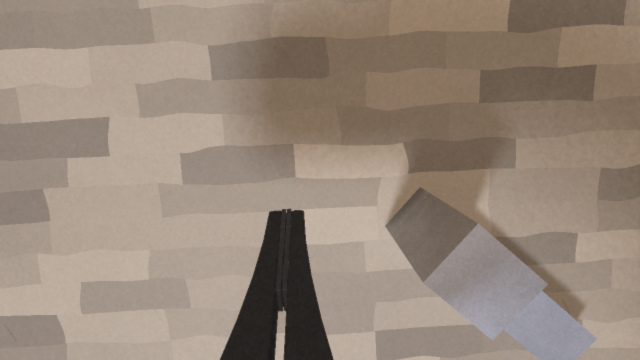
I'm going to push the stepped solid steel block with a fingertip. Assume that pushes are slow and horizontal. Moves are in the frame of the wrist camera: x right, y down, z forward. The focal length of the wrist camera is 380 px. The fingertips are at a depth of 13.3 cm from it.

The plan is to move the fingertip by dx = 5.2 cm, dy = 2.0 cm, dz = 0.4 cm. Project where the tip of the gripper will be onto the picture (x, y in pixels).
(434, 274)

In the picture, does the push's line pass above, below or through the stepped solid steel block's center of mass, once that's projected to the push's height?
Through it

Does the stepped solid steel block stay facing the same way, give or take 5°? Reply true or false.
true

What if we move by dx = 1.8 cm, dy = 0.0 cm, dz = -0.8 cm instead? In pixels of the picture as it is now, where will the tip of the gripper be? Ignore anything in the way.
(340, 221)

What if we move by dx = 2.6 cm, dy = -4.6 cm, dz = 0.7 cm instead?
(359, 93)

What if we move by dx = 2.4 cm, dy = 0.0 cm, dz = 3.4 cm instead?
(350, 211)

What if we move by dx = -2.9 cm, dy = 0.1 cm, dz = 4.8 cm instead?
(234, 210)

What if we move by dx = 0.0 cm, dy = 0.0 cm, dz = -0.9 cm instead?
(283, 222)
